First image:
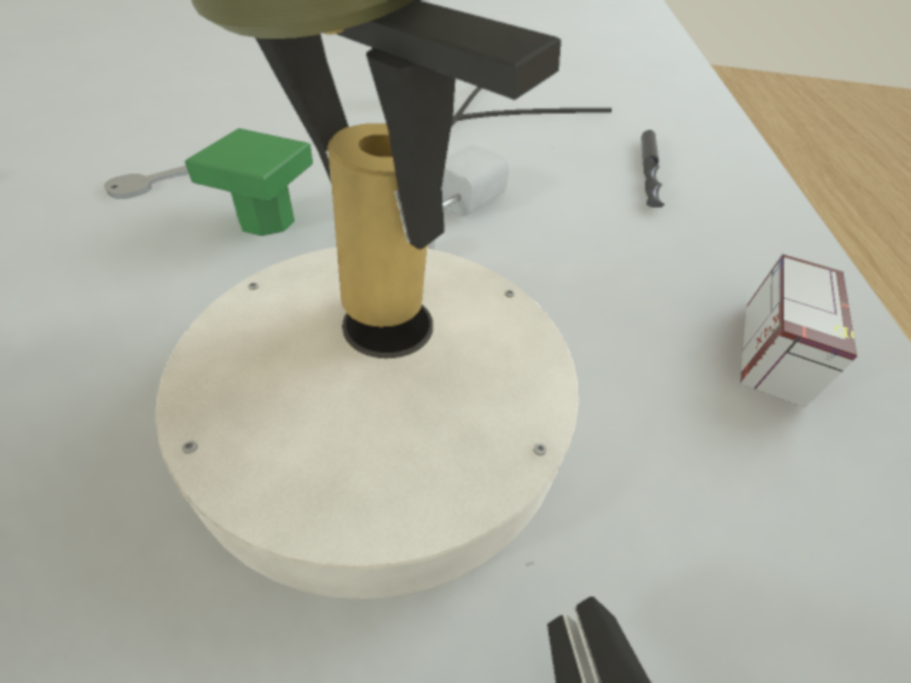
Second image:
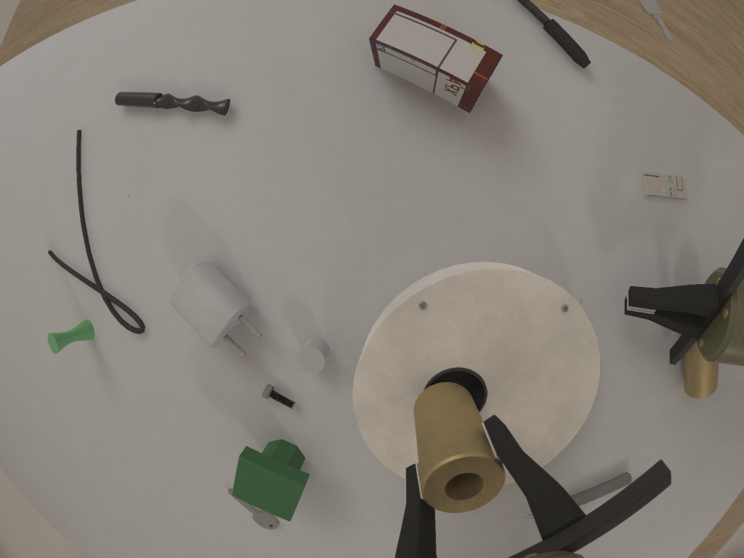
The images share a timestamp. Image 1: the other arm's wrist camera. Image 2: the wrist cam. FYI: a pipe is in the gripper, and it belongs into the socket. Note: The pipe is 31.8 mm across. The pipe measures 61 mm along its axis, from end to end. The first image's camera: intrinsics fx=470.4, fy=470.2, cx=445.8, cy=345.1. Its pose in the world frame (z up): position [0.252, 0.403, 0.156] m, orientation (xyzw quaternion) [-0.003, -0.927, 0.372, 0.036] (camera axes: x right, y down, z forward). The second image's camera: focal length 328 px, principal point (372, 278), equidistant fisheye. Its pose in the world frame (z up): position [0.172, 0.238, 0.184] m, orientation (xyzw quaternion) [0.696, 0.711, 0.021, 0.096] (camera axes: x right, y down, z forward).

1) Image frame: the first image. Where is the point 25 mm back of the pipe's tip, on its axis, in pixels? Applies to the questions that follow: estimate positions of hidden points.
(382, 244)
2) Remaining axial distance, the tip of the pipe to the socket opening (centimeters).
0.73 cm
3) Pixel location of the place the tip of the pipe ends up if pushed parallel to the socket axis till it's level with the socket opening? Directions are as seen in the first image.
(382, 310)
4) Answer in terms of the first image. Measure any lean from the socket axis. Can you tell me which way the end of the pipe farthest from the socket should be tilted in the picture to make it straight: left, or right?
Left
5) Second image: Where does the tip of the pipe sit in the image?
(443, 408)
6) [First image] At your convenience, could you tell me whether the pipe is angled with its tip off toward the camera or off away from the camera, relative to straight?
Away
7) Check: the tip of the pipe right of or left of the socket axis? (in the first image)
Left
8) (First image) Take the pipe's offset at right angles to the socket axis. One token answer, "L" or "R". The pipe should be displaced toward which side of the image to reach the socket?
R
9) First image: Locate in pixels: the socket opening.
(388, 322)
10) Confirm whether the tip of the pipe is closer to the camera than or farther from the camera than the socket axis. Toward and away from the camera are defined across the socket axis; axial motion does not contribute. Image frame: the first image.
Farther
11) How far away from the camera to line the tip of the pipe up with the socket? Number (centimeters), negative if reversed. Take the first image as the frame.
-0.70
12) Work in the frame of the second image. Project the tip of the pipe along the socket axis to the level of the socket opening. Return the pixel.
(442, 402)
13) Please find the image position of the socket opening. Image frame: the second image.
(455, 398)
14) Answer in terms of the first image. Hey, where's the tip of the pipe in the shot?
(382, 296)
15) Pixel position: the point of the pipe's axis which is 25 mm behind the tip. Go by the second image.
(450, 435)
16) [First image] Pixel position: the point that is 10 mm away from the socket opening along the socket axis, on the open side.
(387, 303)
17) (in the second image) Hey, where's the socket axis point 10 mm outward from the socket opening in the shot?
(457, 407)
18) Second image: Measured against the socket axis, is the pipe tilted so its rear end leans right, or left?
Right
